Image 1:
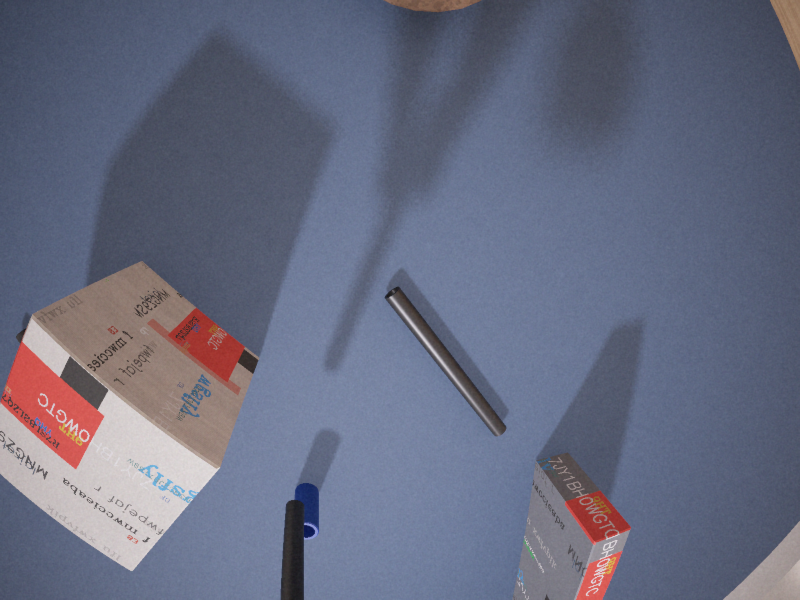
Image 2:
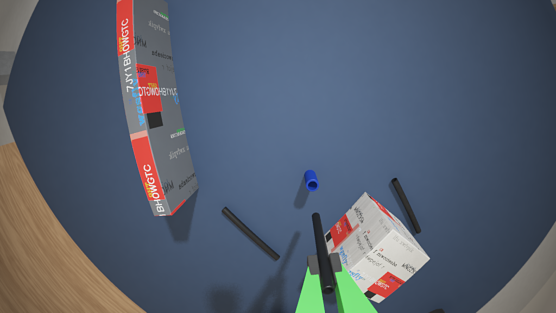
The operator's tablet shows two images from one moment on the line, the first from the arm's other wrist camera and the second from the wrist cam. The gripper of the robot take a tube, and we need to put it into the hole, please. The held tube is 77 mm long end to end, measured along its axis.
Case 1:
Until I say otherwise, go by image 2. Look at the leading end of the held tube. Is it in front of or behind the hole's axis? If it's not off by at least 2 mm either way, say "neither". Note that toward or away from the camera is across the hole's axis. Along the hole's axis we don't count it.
Behind

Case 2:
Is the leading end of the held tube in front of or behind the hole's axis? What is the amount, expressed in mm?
Behind, 22.1 mm

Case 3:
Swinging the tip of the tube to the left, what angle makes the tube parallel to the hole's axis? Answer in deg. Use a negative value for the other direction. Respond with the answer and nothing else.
1

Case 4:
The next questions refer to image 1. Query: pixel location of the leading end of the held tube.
(295, 506)

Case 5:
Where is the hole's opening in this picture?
(305, 531)

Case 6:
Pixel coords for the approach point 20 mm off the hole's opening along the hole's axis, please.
(304, 570)

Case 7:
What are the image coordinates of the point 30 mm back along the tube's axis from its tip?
(292, 573)

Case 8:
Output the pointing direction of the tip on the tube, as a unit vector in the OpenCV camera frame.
[-0.17, -0.26, 0.95]

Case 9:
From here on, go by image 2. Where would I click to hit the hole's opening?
(312, 185)

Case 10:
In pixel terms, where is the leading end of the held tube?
(315, 216)

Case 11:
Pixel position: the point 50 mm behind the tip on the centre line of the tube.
(322, 257)

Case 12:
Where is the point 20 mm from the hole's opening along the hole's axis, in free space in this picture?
(315, 196)

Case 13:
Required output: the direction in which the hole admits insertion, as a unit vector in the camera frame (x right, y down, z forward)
[0.05, -0.25, 0.97]

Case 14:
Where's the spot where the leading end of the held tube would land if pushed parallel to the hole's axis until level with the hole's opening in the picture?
(314, 210)

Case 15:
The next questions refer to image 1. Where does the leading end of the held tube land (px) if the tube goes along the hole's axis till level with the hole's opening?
(296, 489)
